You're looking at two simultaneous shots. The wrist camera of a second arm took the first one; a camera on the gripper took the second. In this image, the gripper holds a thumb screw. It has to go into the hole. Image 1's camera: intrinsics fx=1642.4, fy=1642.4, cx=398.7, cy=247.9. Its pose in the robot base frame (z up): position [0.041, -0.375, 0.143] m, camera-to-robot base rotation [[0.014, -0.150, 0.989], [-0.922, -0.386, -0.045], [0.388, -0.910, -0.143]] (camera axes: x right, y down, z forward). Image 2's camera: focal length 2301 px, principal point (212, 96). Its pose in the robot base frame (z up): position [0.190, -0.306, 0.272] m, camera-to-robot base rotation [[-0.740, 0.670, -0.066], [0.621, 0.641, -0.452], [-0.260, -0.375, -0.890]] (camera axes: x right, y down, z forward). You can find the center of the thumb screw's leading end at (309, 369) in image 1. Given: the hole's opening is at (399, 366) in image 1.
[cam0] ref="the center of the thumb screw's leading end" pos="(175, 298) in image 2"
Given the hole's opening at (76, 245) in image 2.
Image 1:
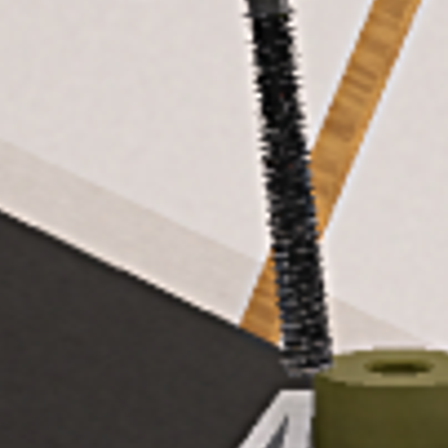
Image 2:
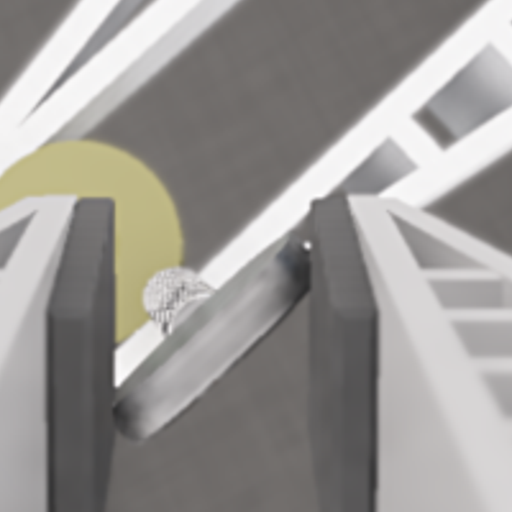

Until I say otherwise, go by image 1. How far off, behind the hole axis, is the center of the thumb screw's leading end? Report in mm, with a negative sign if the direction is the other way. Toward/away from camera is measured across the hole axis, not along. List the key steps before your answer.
Tip at (309, 369), hole at (399, 366)
Gap along the axis ≈ 0.4 mm
Pushed straight in, it lands at (309, 373)
Its miss has a component of 6.2 px toward the viewer
Scale that way ≈ 2.36 px/mm
Offset = 6.2 / 2.36 = 2.6 mm
So: -2.6
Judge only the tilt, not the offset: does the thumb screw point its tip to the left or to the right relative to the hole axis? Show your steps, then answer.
Tip at (309, 369)
30 mm back along its center line: (273, 47)
If it were straight, that would be at (307, 45)
The difference has a component of 34.1 px to the left
At about 11.04 px/mm, that's 34.1 / 11.04 = 3.1 mm
Its tail end leans asin(3.1 / 30) = 6° that way, so its tip points to the right
So: Right
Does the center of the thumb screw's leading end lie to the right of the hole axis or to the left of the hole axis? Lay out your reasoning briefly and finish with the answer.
Tip at (309, 369), hole at (399, 366)
Gap along the axis ≈ 0.4 mm
Pushed straight in, it lands at (309, 373)
Its miss has a component of 89.3 px to the left
Scale that way ≈ 10.6 px/mm
Offset = 89.3 / 10.6 = 8.4 mm
So: Left
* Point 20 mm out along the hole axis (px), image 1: (399, 156)
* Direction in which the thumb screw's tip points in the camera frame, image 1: [0.10, 0.98, 0.15]
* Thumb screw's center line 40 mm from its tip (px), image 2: (214, 340)
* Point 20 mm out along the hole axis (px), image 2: (59, 235)
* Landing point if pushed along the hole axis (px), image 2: (175, 298)
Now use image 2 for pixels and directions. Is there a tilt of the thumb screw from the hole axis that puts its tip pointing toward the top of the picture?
Yes
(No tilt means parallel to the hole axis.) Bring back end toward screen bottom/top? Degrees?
Toward screen top, 4°
